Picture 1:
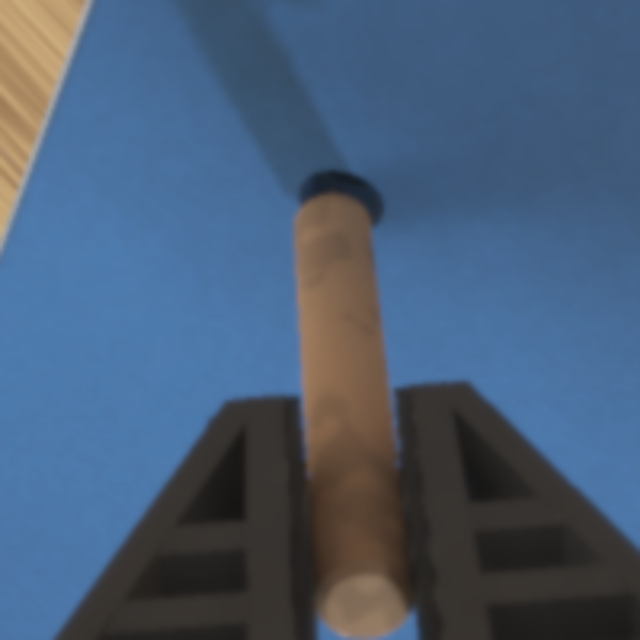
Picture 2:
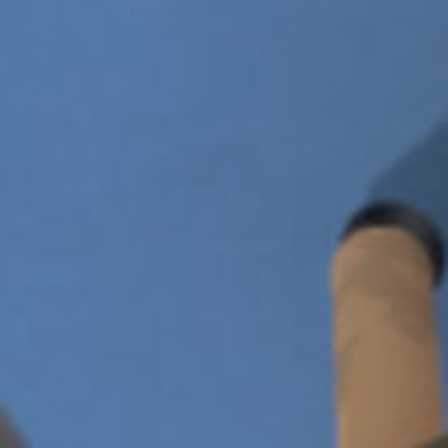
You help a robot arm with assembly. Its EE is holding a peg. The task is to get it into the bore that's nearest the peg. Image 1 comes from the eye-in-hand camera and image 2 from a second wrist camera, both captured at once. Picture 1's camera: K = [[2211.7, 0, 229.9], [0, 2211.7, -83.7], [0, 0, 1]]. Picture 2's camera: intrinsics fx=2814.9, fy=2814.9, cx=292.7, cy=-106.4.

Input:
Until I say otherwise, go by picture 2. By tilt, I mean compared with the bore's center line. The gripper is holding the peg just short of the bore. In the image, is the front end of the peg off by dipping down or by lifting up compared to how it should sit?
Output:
up
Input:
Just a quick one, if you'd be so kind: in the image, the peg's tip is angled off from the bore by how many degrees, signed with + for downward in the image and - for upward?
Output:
-8°
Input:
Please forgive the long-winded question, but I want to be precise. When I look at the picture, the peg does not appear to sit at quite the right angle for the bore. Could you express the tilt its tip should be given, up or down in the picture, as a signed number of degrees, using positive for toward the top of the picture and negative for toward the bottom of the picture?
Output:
-8°
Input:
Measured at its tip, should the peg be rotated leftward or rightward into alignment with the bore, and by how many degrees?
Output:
Rightward, 19°
